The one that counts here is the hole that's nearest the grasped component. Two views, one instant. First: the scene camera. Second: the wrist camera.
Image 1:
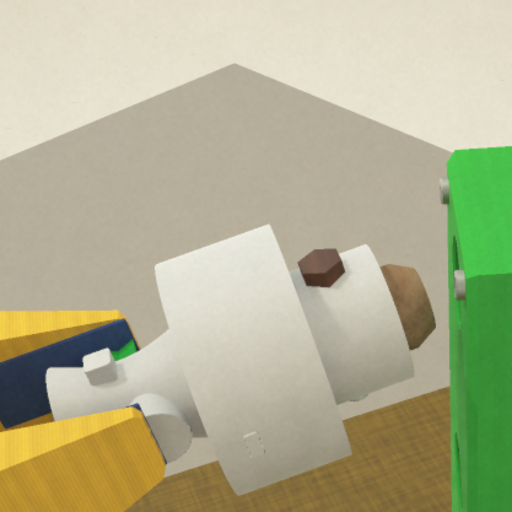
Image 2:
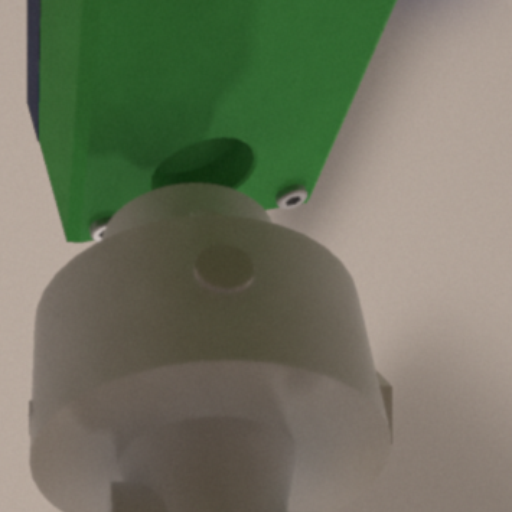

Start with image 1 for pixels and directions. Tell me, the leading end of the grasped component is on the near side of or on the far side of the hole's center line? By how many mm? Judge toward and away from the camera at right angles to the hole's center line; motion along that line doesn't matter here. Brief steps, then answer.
Image 1: tip at (424, 298), hole at (456, 282)
Image 2: tip at (184, 213), hole at (202, 174)
Let g be the gap along the axis, d the offset away from image 1's camera, and s the offset downward in image 1
s ≈ 2.5 mm
In image 1 it looks 5.8 mm out along the axis: 1.0 g + 0.07 d = 5.8
In image 2 it looks -4.5 mm across the axis (right is positive): 0.97 d - 0.25 s = -4.5
Solving: g = 6.1 mm, d = -4.0 mm
Answer: near side, 4.0 mm
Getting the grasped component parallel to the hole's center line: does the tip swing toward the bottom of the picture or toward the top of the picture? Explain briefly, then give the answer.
Tip at (424, 298)
50 mm back along its center line: (155, 395)
If it were straight, that would be at (143, 315)
The difference has a component of 79.4 px toward the bottom of the picture
At about 5.65 px/mm, that's 79.4 / 5.65 = 14.1 mm
Its back end leans asin(14.1 / 50) = 16° that way, so its tip points toward the top of the picture
Answer: down
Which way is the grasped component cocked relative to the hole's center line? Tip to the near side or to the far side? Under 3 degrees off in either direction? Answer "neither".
far side
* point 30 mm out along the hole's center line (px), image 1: (290, 292)
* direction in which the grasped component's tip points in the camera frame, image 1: [0.94, -0.34, 0.03]
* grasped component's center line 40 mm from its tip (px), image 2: (206, 449)
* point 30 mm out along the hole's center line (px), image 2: (267, 349)
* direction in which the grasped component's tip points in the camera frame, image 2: [0.00, -0.78, 0.62]
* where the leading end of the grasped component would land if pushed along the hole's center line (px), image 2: (172, 180)
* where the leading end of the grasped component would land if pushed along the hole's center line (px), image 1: (459, 296)
